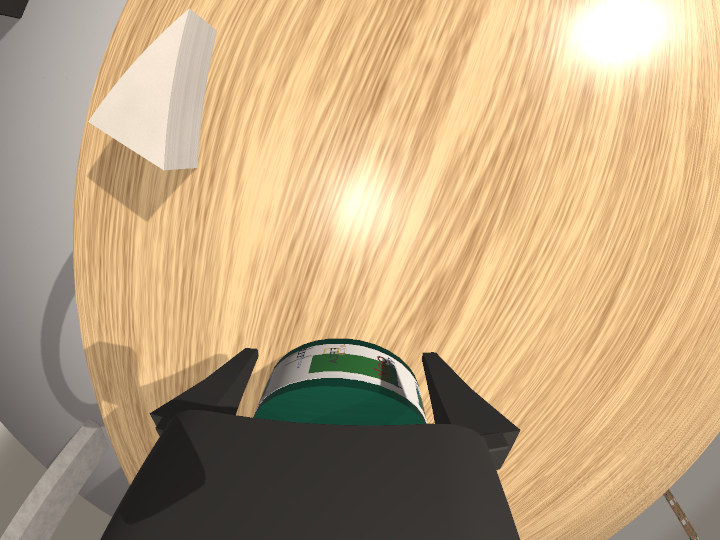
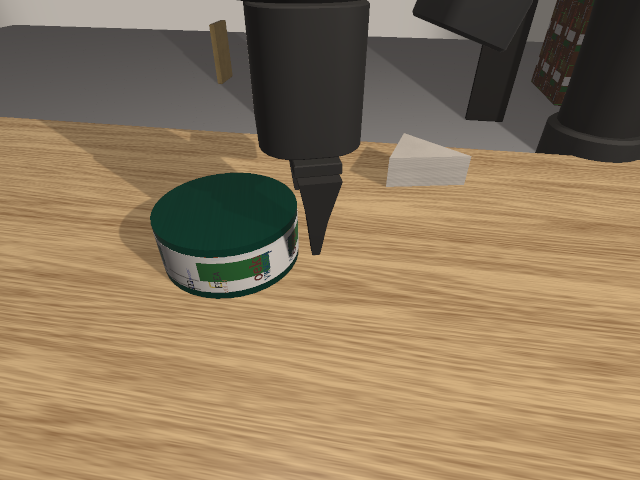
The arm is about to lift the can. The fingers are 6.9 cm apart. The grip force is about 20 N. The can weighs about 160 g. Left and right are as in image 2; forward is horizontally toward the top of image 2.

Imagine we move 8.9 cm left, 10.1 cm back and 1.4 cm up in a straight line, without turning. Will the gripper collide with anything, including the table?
Yes
